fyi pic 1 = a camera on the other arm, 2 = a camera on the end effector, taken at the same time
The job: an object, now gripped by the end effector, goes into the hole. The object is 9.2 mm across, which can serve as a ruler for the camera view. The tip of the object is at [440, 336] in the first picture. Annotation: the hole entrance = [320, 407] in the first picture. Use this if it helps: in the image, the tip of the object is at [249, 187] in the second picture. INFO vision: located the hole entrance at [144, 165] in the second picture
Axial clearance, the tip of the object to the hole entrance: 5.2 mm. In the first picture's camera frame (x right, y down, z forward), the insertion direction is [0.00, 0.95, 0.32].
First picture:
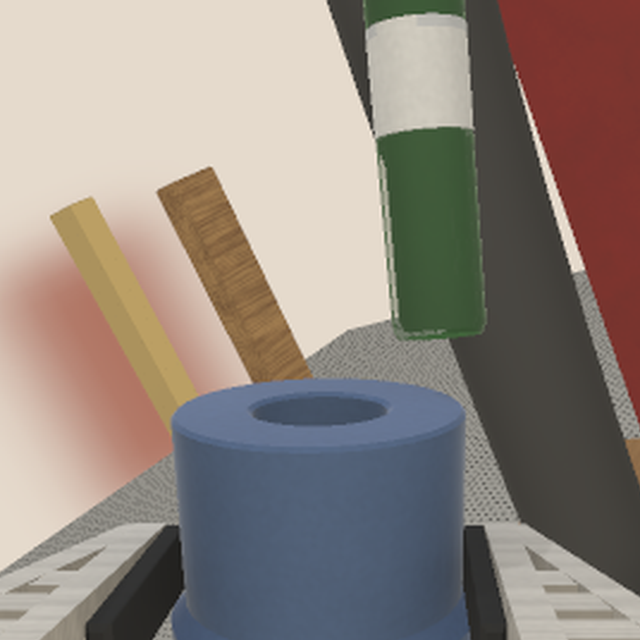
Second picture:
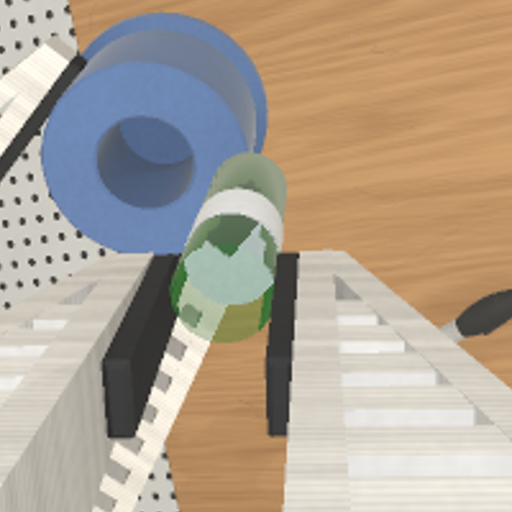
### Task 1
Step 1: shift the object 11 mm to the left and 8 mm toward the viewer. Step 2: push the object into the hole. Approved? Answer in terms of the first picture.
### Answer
Not yet. Swing the object's tail end 4.8° to the right and 6.1° toward the viewer, pivoting on its tip. Then make that move, and push it straight in.
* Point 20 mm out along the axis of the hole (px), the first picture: [312, 177]
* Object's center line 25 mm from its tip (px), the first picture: [418, 63]
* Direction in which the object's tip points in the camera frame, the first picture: [0.09, 0.97, 0.22]
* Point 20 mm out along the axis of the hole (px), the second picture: [116, 230]
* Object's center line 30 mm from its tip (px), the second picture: [230, 266]
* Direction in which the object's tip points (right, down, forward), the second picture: [0.02, -0.27, 0.96]
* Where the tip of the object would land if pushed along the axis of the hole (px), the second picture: [252, 171]
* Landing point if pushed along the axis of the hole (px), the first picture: [439, 388]
